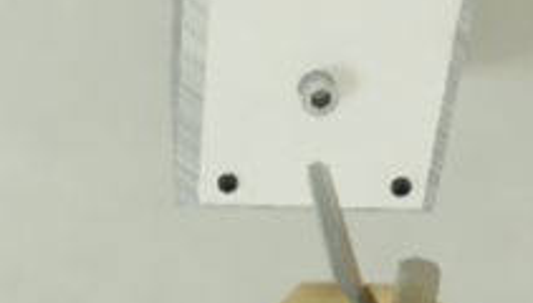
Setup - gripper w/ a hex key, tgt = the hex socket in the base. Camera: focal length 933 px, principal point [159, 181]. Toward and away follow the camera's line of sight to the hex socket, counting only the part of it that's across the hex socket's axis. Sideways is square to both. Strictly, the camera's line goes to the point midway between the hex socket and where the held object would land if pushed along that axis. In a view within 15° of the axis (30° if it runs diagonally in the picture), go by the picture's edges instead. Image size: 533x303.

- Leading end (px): [317, 170]
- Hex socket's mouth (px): [320, 99]
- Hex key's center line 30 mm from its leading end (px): [345, 279]
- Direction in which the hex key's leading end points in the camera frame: [0.03, -0.47, 0.88]
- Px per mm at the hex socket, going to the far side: 4.8
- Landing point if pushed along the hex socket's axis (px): [289, 82]
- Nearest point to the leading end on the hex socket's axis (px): [355, 189]

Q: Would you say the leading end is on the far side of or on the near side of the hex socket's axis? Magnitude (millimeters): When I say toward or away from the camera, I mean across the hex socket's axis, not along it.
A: Near side, 5.4 mm

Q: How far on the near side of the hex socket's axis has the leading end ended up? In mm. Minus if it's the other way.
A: 5.4

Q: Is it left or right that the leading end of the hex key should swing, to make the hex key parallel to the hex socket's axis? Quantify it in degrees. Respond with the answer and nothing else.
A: Left, 1°

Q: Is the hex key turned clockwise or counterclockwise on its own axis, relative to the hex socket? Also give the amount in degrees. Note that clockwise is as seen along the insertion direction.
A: Unclear from this view: probably between 5° clockwise and 27° counterclockwise. I'd look again from closer, or from another side.

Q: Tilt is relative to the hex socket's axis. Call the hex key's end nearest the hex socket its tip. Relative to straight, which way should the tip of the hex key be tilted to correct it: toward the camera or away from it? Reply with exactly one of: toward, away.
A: toward

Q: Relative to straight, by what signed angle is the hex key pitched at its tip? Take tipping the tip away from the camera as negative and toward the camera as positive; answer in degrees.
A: -2°
